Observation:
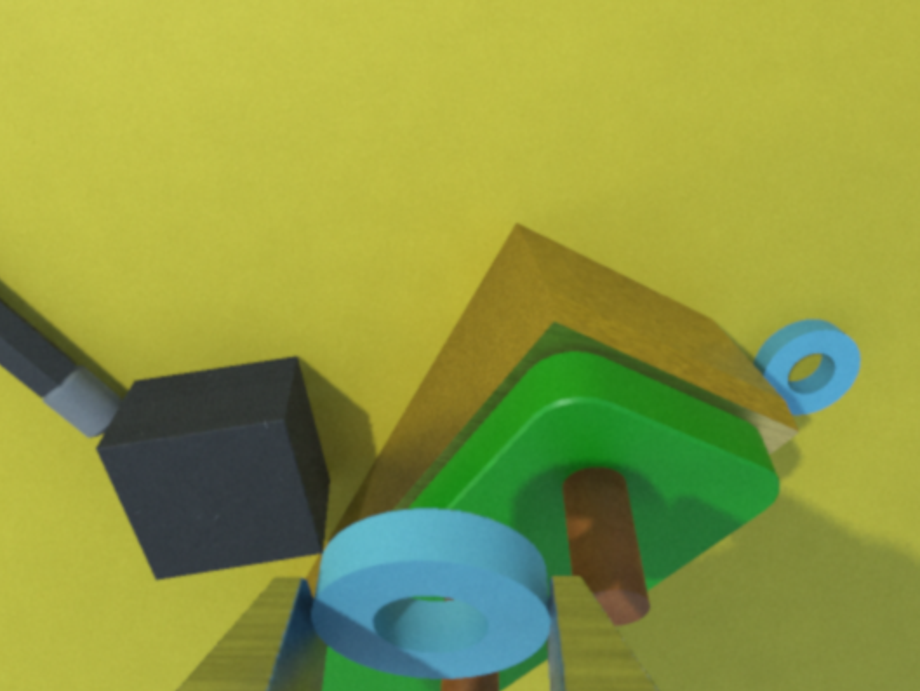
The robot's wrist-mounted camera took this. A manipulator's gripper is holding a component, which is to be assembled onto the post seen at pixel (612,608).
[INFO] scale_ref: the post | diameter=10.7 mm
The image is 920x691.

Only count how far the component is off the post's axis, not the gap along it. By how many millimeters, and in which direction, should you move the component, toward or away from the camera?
34.0 mm away from the camera
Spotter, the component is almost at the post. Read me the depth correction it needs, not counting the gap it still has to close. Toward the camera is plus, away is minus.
-34.0 mm
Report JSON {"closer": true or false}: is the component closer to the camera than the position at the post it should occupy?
{"closer": true}
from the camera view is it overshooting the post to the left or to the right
to the left
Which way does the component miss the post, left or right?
left
